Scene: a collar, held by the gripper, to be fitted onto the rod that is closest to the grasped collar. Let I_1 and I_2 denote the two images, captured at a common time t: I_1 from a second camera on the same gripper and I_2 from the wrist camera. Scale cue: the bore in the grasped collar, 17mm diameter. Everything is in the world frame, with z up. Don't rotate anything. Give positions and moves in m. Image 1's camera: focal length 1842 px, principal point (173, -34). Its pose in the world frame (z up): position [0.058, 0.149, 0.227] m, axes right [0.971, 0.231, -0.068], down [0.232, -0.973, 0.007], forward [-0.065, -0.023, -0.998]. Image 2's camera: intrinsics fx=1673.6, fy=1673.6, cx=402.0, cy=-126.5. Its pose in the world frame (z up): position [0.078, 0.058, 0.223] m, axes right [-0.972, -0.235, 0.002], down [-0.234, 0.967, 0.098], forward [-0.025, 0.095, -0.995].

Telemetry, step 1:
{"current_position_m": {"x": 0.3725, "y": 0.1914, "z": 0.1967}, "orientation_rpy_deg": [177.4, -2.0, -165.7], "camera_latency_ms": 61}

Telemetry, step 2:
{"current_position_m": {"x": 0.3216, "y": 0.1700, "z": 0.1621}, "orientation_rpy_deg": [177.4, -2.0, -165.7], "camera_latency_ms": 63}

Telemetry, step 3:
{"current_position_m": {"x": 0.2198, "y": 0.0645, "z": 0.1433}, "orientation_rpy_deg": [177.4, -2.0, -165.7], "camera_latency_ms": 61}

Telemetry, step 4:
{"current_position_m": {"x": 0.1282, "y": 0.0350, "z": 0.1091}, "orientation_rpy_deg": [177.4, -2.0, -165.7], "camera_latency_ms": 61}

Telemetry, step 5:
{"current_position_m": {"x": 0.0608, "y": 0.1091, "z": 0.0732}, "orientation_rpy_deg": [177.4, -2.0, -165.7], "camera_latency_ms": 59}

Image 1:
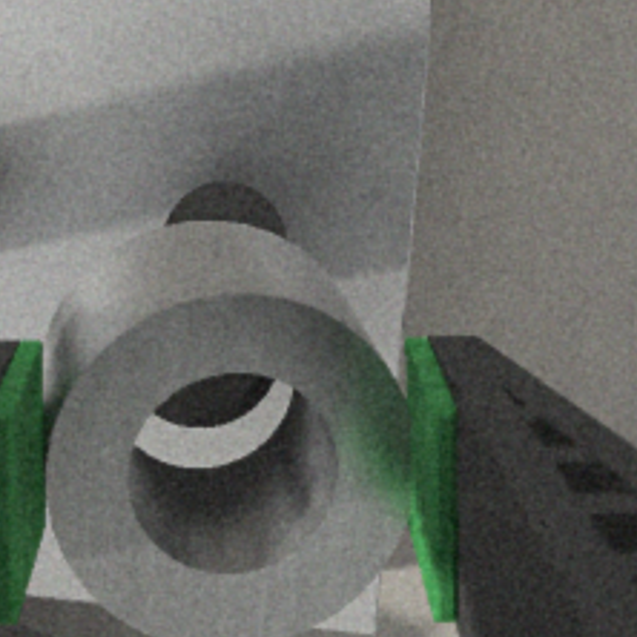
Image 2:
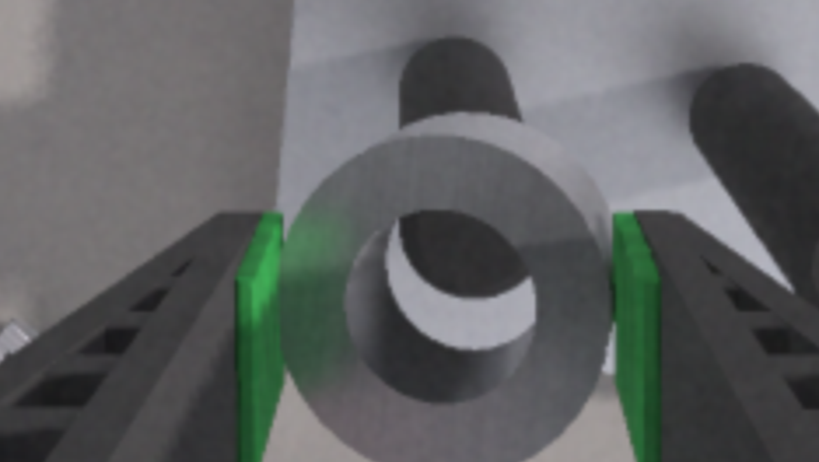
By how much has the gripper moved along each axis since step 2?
{"x": -0.2608, "y": -0.0609, "z": -0.0889}

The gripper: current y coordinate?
0.1091

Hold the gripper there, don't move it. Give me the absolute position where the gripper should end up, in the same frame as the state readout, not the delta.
{"x": 0.0608, "y": 0.1091, "z": 0.0732}
